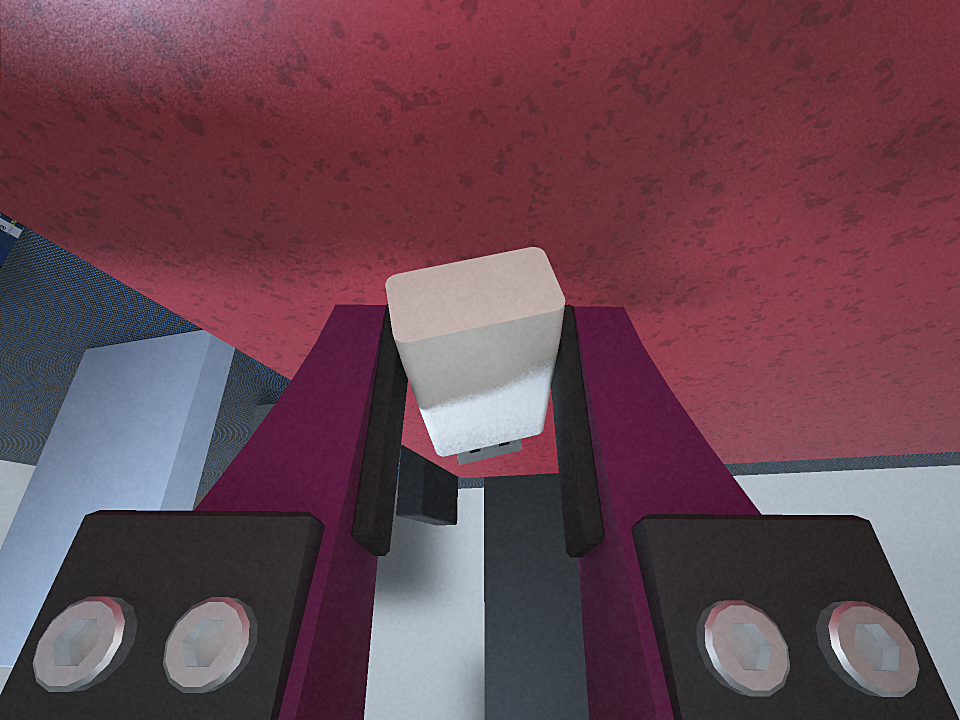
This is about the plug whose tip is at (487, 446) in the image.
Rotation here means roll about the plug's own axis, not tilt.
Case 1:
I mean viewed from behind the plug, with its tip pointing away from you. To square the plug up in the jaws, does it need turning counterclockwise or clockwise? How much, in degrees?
clockwise, 13°

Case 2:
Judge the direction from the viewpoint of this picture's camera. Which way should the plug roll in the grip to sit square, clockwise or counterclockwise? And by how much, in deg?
clockwise, 13°

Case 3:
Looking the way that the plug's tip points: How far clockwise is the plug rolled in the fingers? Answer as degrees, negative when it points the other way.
-13

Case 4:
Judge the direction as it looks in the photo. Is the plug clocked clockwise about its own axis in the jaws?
no

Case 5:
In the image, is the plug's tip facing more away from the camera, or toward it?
away
